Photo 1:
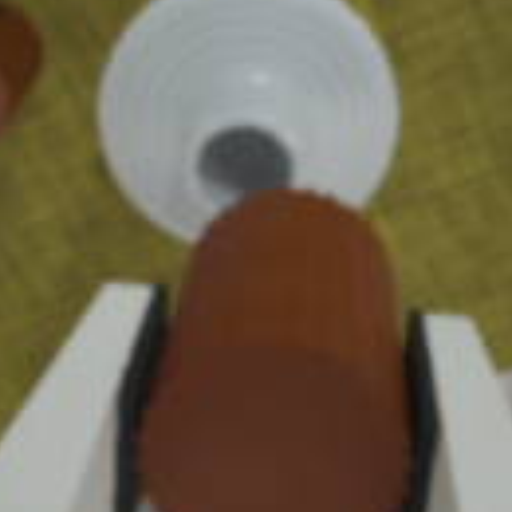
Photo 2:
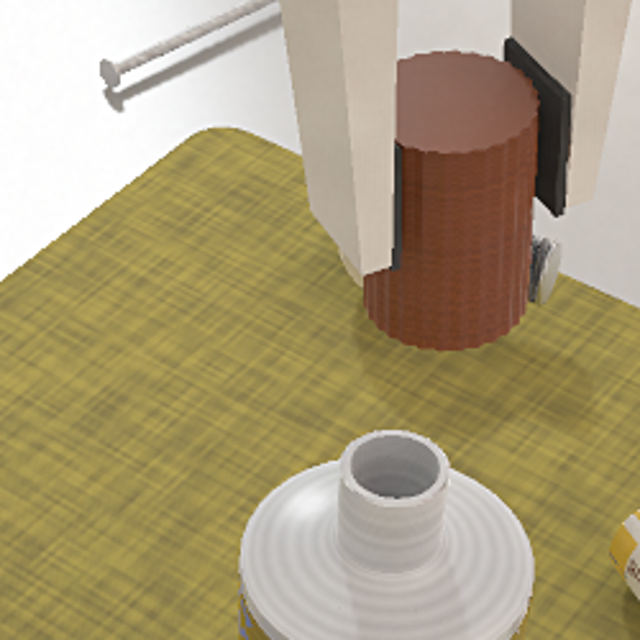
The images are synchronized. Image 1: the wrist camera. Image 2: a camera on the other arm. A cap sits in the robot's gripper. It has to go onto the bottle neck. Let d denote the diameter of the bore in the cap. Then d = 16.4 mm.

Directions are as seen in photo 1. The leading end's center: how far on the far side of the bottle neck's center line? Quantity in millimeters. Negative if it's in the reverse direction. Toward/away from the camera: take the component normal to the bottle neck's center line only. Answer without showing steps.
0
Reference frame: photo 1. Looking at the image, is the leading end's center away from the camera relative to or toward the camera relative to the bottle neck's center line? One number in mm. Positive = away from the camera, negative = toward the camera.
0
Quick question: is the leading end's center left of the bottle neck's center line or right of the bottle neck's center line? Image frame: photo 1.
Right
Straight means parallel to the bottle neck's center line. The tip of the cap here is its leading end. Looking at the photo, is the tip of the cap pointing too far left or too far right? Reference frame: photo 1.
It's pointing too far right.
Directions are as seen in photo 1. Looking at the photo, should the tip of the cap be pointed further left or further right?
It should be pointed further left.
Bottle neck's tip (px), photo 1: (244, 171)
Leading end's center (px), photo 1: (289, 282)
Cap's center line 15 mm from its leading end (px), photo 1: (282, 361)
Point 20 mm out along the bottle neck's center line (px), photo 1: (238, 246)
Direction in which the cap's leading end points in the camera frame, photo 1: [0.06, -0.33, 0.94]
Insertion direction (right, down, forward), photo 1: [0.01, -0.36, 0.93]
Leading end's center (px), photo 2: (445, 297)
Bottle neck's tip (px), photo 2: (394, 466)
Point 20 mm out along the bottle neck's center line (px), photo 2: (404, 354)
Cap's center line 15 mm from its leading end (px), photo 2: (447, 201)
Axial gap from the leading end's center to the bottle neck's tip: 27 mm
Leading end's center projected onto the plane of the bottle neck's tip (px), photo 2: (429, 454)
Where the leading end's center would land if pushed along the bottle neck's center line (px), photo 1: (288, 173)
